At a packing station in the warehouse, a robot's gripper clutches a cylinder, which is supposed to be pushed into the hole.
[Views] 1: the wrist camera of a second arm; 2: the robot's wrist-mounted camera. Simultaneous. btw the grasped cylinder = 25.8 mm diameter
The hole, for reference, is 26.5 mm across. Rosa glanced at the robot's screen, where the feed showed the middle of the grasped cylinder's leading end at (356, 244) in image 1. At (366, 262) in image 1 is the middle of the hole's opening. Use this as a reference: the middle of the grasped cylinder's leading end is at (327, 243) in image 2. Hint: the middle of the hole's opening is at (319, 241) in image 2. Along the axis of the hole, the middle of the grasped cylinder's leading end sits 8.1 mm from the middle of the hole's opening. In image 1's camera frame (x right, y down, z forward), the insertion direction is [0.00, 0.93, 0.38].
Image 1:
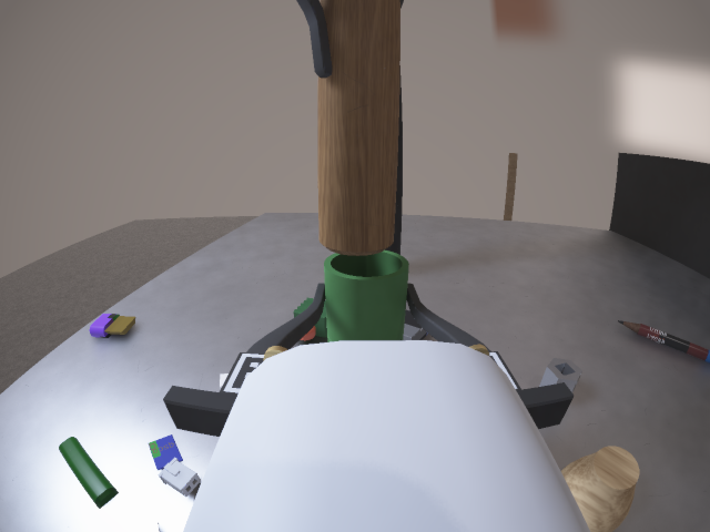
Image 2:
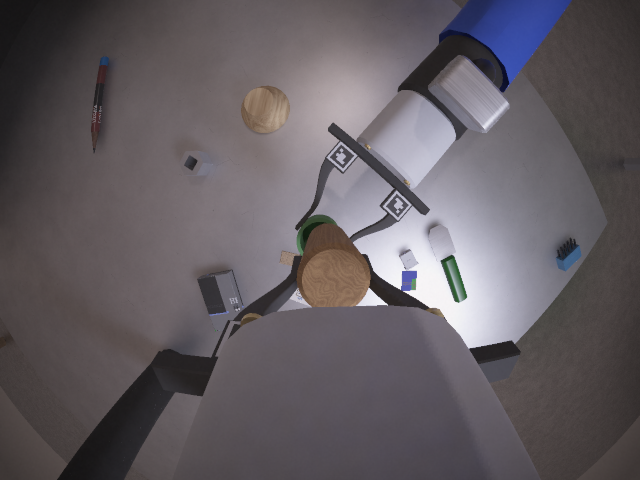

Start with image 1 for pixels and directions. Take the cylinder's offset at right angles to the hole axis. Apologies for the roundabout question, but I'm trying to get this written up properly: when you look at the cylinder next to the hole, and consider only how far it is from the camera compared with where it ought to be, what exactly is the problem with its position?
It's too close to the camera
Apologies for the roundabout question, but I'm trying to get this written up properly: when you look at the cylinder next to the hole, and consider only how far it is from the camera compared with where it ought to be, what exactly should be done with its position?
Move it farther from the camera
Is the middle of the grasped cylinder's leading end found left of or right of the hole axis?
Left
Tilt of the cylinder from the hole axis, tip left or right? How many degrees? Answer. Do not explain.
Left, 1.0°
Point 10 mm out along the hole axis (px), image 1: (366, 236)
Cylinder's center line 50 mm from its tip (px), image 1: (358, 97)
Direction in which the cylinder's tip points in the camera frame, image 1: [-0.01, 0.92, 0.39]
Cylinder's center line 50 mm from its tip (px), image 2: (330, 259)
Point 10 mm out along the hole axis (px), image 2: (319, 244)
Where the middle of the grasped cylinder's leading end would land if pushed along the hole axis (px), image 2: (327, 241)
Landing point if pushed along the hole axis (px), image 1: (356, 265)
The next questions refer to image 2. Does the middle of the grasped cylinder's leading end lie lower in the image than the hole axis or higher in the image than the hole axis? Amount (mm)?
0 mm
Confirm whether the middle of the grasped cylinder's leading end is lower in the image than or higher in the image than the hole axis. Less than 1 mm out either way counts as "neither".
neither
